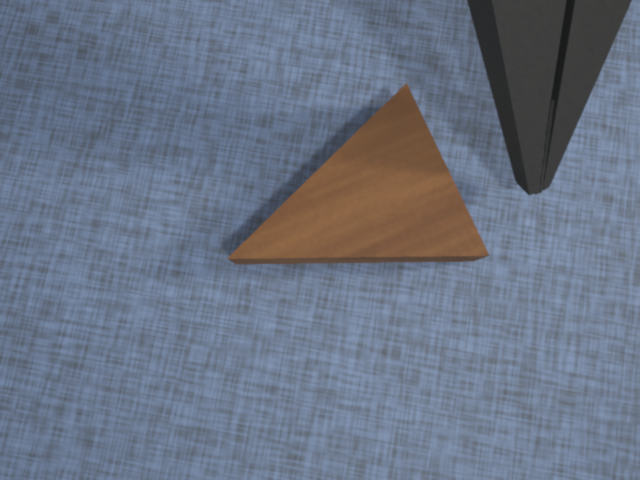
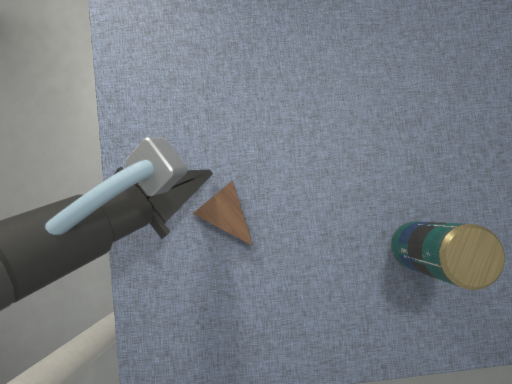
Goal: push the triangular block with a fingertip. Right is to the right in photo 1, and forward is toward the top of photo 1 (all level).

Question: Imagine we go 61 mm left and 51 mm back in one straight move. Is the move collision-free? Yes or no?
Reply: No
